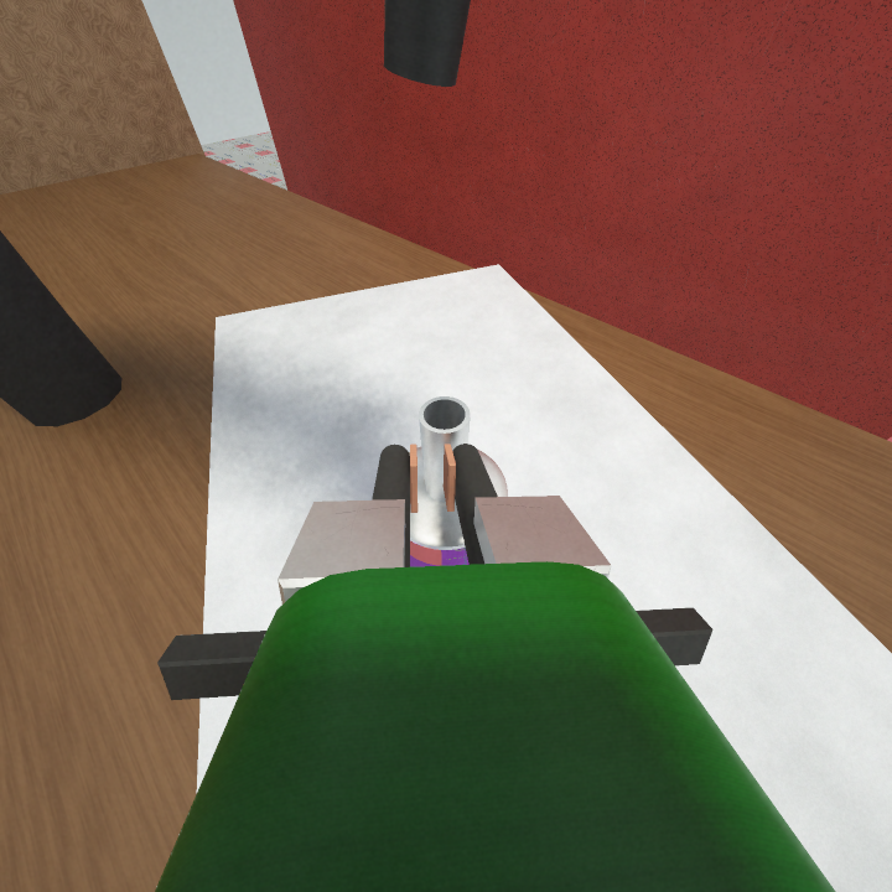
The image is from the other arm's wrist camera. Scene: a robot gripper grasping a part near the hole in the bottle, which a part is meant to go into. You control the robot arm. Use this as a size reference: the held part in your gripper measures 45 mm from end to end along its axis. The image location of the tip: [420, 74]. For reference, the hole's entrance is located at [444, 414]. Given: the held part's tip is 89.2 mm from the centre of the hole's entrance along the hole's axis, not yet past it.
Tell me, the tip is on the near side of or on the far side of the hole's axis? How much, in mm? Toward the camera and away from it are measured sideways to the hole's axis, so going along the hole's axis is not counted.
0.0 mm
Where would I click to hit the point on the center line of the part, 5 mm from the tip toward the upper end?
[424, 34]
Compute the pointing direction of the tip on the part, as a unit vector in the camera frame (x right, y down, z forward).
[-0.19, 0.59, 0.79]
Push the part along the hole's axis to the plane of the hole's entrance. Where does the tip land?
[435, 414]
